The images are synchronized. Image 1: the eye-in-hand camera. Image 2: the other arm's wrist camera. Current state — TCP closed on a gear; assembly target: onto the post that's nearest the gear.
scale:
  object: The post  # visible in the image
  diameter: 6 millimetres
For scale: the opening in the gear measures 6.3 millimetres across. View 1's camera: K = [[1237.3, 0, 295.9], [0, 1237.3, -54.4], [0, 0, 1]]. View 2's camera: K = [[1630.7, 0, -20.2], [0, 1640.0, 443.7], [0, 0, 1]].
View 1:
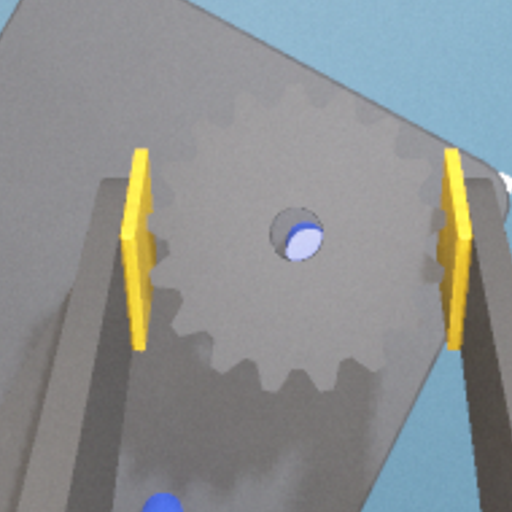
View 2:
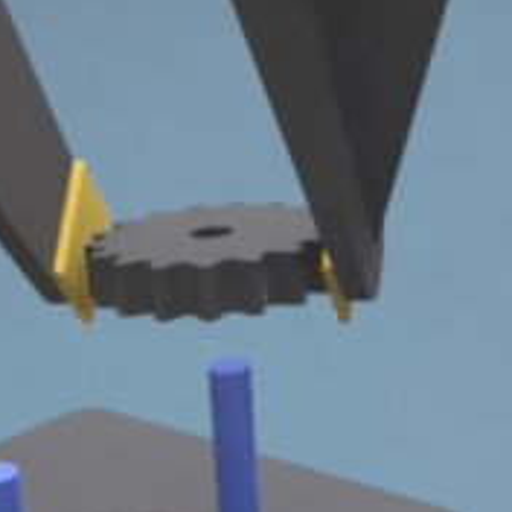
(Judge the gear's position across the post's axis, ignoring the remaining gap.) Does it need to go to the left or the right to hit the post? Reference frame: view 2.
right

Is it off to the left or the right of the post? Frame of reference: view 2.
left

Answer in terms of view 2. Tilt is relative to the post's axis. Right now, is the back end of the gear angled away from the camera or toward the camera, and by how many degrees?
Away from the camera, 2 degrees

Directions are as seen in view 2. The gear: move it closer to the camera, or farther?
Closer
